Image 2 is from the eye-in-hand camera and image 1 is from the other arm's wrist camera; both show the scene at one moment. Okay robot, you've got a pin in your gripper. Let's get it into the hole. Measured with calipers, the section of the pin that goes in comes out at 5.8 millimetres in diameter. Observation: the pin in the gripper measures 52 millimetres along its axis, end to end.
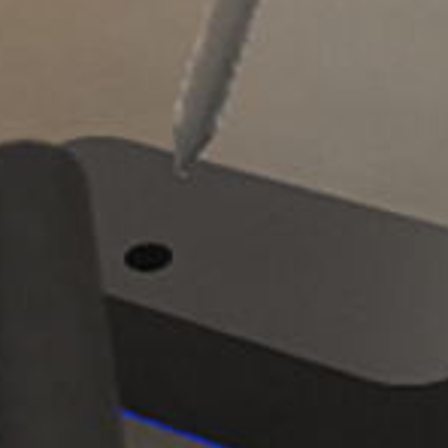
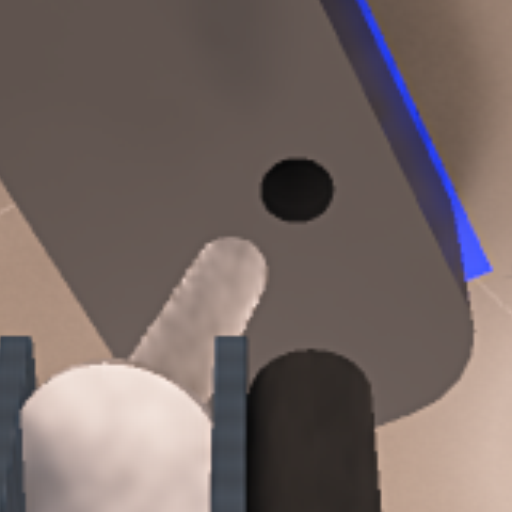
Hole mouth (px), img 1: (148, 257)
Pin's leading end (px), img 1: (179, 173)
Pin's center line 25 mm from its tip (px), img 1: (226, 28)
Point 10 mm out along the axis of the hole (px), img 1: (143, 196)
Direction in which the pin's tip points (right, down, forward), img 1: [-0.12, 0.66, 0.74]
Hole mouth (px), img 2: (297, 190)
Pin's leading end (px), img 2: (247, 245)
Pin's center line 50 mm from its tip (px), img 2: (122, 460)
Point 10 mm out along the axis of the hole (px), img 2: (299, 249)
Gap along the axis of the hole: 13 mm
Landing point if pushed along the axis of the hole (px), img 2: (247, 169)
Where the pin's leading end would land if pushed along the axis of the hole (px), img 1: (184, 252)

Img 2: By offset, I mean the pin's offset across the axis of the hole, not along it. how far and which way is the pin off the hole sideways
4 mm left

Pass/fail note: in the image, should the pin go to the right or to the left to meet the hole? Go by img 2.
To the right

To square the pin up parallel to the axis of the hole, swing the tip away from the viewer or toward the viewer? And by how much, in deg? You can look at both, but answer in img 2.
Toward, 17°

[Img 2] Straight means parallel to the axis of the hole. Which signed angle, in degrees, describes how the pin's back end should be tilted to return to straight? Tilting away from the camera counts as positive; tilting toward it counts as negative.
+17°

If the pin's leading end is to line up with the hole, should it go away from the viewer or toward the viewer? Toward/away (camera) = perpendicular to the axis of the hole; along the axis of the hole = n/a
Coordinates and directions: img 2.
Away

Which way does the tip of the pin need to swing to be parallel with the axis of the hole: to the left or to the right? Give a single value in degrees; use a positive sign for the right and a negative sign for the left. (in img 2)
-8

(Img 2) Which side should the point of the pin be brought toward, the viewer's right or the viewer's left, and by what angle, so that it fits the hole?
The viewer's left, 8°

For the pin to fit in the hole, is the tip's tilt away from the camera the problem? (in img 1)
Yes

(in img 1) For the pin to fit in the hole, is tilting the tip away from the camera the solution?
No

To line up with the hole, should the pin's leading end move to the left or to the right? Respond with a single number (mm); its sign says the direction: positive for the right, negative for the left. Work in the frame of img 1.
-5

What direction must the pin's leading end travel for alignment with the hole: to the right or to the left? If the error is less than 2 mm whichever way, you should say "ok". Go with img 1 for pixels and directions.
Left

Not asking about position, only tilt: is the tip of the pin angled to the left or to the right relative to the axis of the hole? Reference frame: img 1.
Left
